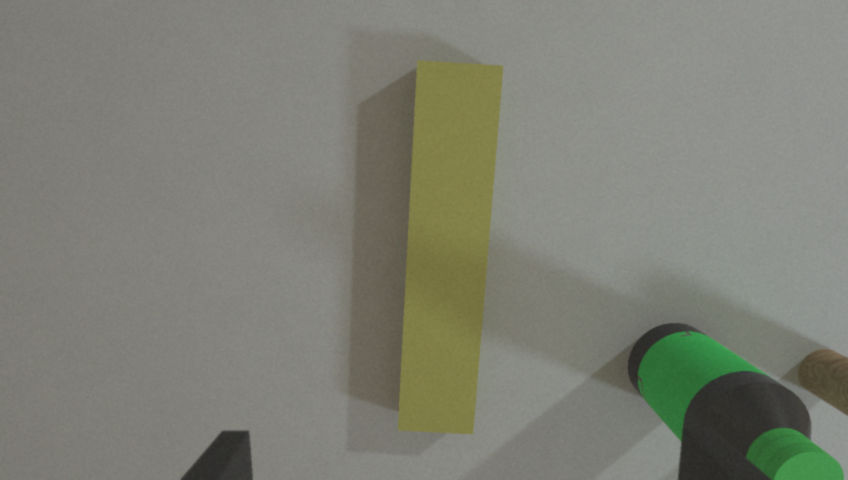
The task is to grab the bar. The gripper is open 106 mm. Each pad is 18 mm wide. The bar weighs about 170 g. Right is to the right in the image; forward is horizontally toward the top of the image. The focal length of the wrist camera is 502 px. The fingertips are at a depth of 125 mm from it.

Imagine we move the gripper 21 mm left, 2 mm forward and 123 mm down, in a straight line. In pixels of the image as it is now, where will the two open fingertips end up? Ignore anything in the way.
(293, 305) and (510, 303)

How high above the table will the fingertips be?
54 mm

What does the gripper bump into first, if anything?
Nothing
